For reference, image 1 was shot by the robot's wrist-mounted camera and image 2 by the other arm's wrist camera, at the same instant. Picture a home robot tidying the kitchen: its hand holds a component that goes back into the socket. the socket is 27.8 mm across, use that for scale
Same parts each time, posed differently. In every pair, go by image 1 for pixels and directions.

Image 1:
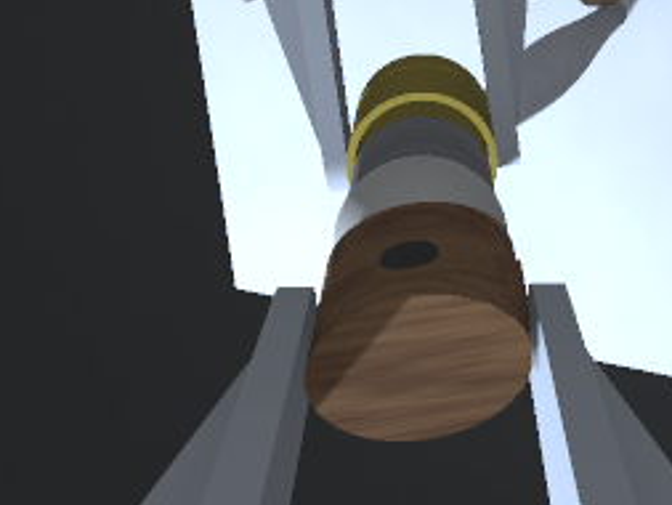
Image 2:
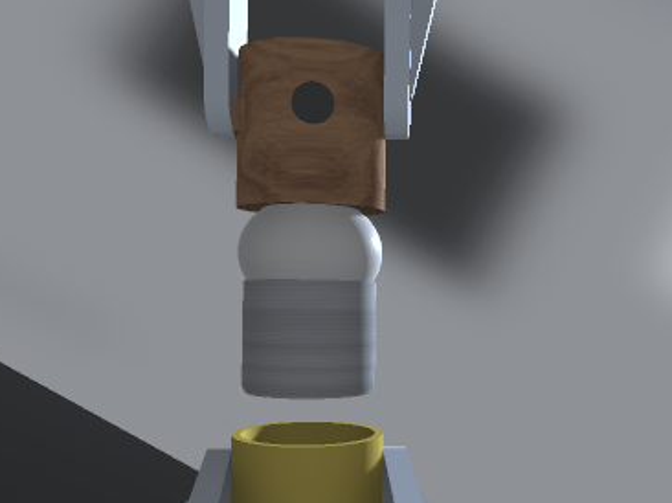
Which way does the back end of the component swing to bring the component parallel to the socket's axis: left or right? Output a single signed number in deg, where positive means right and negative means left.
0
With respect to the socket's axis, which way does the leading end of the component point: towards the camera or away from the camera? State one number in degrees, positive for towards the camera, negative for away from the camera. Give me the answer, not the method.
0
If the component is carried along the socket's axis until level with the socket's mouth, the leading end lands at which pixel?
(422, 164)

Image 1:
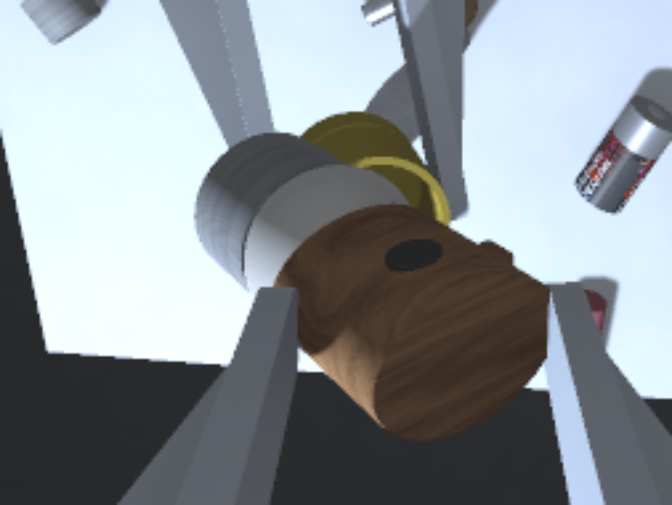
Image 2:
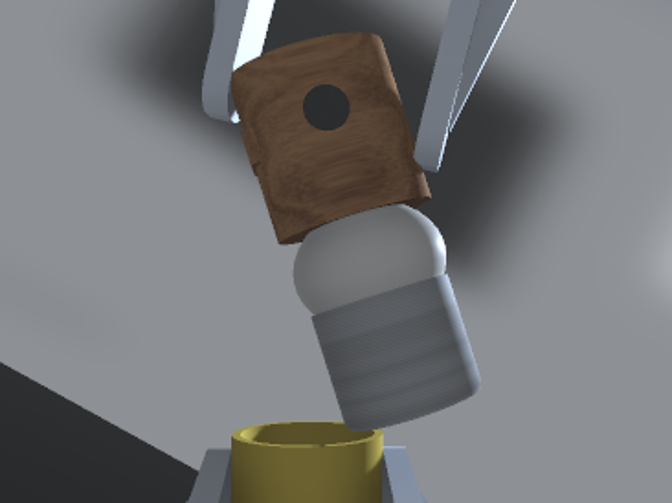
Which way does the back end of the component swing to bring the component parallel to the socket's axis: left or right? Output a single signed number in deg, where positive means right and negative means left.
-18
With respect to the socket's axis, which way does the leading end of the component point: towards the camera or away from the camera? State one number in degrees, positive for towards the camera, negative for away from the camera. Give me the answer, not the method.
+5
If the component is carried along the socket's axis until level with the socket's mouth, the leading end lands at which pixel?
(261, 187)

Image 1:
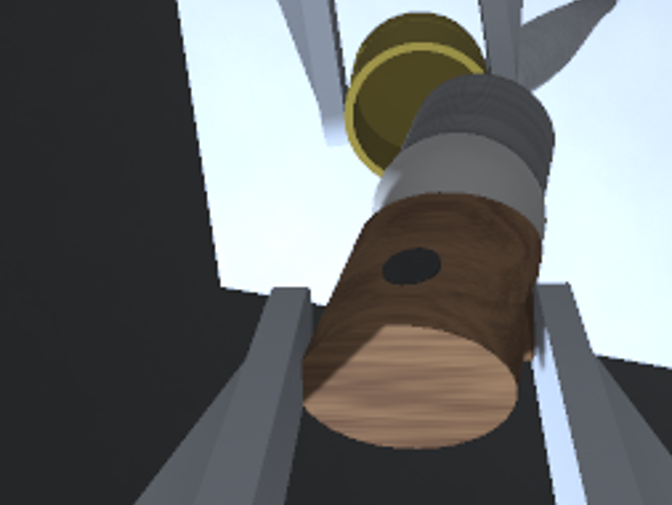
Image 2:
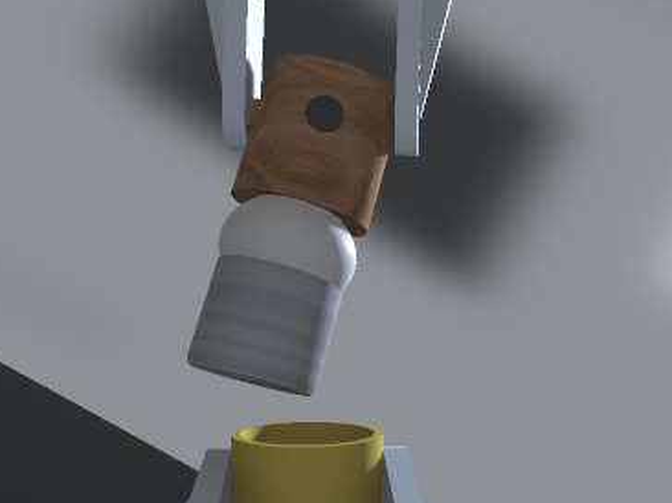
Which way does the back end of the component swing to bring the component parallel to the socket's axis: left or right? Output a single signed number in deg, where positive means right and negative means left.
+14
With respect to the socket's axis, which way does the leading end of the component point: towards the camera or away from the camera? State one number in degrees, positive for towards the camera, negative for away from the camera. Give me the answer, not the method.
+10
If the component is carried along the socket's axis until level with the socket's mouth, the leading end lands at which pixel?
(482, 117)
